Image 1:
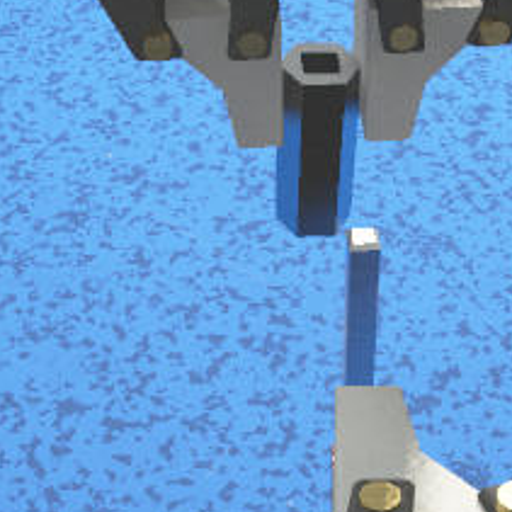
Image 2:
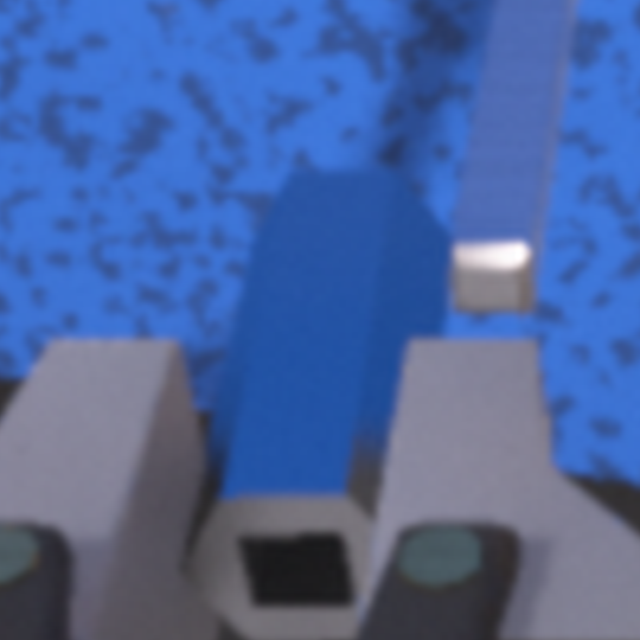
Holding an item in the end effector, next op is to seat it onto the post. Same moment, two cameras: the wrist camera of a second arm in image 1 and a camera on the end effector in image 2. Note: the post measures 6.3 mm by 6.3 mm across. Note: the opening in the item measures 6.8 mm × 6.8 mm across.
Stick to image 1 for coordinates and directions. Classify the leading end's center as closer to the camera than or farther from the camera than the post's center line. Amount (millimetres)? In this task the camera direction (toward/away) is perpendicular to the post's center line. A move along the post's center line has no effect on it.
4.4 mm farther
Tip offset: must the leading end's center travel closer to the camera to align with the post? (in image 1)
Yes
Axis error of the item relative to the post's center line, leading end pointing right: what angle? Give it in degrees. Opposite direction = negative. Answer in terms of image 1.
-2
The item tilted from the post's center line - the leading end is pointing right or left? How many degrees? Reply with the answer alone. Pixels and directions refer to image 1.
2 deg left
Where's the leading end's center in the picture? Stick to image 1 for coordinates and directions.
[312, 216]
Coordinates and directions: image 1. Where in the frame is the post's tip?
[363, 236]
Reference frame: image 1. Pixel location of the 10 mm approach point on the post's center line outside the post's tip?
[365, 194]
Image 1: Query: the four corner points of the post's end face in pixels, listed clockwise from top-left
[348, 228], [375, 227], [378, 244], [351, 245]
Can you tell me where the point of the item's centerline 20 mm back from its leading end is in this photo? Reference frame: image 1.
[317, 131]
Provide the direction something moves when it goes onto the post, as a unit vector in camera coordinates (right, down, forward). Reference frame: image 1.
[-0.02, 0.67, 0.74]
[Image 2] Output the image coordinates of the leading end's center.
[353, 239]
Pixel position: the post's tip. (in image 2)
[489, 289]
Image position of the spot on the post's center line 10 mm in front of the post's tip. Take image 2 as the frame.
[475, 372]
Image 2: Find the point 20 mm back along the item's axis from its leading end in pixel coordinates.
[323, 418]
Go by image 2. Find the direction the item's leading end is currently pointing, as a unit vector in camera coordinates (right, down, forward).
[-0.04, -0.66, 0.75]
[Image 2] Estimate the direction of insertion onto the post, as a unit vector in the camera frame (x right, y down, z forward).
[0.00, -0.64, 0.77]
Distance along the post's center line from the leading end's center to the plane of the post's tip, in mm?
1.2 mm
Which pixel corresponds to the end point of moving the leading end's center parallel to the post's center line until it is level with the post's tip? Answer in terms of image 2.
[356, 229]
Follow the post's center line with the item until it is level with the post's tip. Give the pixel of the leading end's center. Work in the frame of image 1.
[312, 221]
